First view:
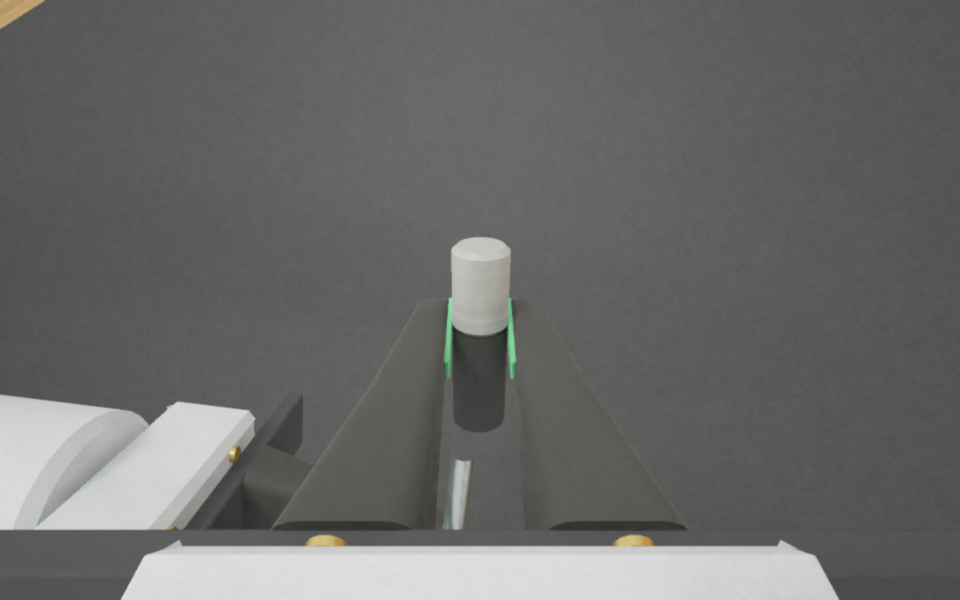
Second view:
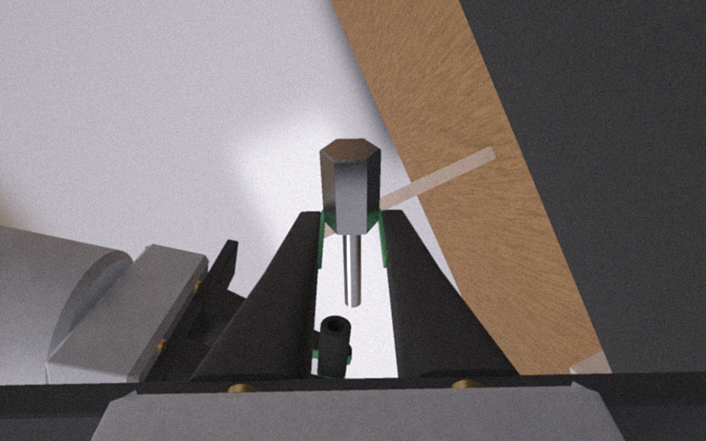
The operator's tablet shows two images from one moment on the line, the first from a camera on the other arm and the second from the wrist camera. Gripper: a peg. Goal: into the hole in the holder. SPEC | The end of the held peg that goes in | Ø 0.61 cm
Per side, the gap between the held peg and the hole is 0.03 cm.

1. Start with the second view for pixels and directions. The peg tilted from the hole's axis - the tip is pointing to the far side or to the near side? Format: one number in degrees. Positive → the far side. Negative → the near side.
6
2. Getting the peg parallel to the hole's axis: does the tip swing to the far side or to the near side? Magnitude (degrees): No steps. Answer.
near side, 6°
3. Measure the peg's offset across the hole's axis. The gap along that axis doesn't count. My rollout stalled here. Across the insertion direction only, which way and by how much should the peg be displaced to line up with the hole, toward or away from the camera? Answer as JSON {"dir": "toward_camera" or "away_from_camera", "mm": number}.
{"dir": "away_from_camera", "mm": 3.7}
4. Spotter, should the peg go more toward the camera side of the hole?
No
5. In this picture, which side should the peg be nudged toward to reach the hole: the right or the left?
It should be nudged toward the left.
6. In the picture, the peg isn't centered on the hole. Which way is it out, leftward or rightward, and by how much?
Rightward, 5.3 mm
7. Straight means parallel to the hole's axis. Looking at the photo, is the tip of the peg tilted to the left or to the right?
To the right.
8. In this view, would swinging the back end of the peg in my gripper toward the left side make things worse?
Yes
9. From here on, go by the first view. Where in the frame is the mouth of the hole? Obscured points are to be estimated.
(478, 417)
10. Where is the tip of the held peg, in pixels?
(463, 454)
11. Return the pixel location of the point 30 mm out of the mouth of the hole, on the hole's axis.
(477, 511)
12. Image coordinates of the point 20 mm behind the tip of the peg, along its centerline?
(455, 517)
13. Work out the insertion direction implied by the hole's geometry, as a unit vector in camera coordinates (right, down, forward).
[0.01, -0.91, -0.43]
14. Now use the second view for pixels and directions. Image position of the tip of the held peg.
(353, 301)
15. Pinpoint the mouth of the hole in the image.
(336, 325)
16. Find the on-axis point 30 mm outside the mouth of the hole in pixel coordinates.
(342, 260)
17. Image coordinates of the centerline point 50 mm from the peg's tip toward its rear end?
(350, 178)
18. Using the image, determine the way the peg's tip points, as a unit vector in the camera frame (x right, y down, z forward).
[0.01, 0.82, 0.57]
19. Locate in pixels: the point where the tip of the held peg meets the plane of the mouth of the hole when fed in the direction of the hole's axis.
(349, 333)
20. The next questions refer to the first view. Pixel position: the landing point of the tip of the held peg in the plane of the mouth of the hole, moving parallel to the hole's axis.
(463, 403)
